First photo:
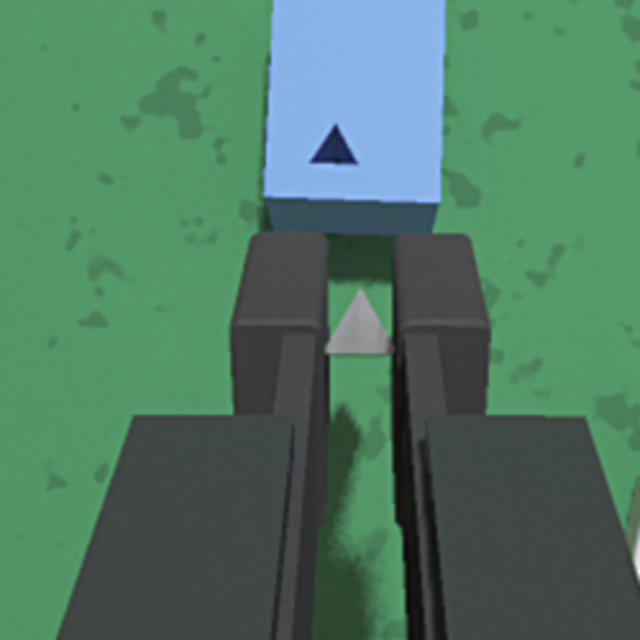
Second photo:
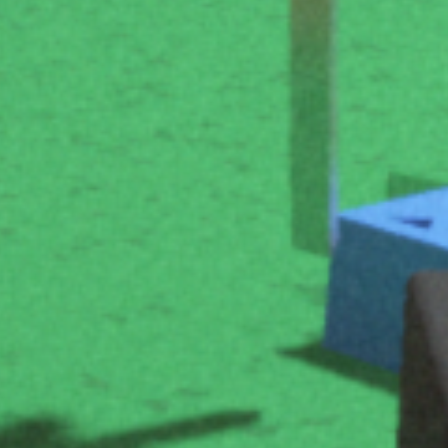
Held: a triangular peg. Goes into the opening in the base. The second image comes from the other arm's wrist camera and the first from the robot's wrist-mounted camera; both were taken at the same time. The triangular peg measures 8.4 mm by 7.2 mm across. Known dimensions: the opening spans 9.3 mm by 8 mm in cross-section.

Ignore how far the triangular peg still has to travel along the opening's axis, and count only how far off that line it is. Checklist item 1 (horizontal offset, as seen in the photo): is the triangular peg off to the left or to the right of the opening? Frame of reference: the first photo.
Right
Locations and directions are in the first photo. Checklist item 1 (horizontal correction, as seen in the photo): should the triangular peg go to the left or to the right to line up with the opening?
Left
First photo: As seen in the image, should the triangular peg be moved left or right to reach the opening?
Left
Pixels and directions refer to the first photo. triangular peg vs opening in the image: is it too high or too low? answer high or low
low
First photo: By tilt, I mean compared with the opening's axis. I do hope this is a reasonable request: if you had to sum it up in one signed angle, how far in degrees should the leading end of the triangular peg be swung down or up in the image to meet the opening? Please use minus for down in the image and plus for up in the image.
-8°
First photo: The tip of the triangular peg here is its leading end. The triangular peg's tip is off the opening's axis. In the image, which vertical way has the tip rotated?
Up
